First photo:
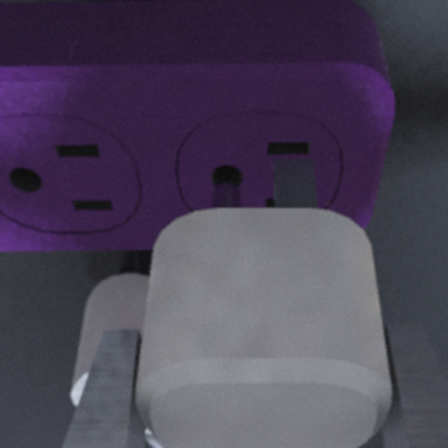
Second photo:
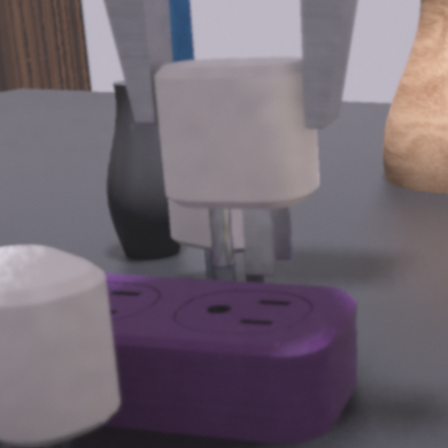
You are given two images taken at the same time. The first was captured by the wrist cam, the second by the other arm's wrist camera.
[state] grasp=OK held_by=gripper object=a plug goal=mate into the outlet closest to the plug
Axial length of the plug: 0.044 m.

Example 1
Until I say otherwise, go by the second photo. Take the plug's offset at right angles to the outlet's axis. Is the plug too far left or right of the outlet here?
right
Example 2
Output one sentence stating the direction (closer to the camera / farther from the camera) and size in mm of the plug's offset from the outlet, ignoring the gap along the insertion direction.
The plug is 4 mm farther from the camera.
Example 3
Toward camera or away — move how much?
4 mm toward the camera.
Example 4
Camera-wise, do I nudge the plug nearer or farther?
nearer
